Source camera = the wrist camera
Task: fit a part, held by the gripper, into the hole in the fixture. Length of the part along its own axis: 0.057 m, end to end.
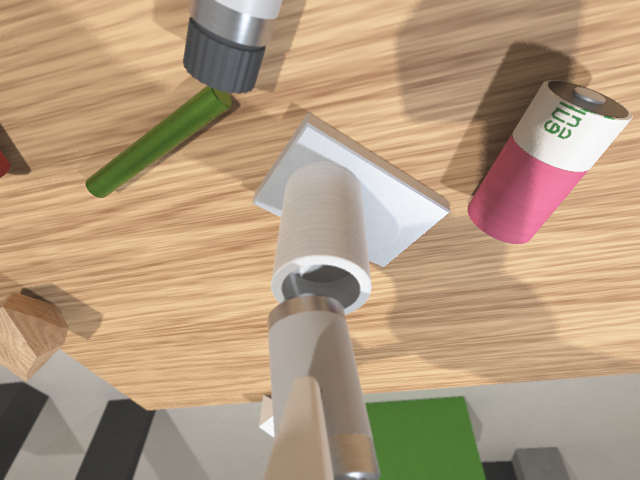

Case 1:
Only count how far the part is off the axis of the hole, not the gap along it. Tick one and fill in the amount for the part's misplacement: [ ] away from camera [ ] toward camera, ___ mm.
Away from camera, 2.5 mm

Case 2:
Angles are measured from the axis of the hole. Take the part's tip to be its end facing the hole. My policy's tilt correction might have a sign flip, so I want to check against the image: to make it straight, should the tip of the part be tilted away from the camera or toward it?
The tip should be tilted away from the camera.

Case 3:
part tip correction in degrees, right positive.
10

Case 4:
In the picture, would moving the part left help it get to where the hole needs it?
No

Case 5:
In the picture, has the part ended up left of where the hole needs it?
Yes

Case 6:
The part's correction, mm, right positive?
4.4 mm
